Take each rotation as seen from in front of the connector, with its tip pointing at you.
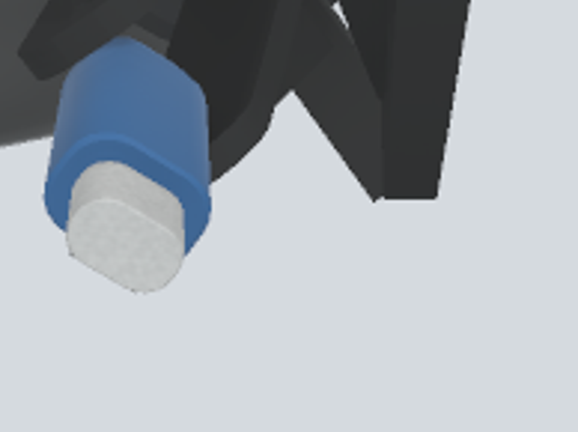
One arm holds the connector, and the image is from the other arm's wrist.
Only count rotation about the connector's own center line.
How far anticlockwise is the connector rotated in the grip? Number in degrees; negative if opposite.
19.7
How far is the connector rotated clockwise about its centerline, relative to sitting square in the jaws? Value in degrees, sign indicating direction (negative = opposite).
-19.7
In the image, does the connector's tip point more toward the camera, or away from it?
toward
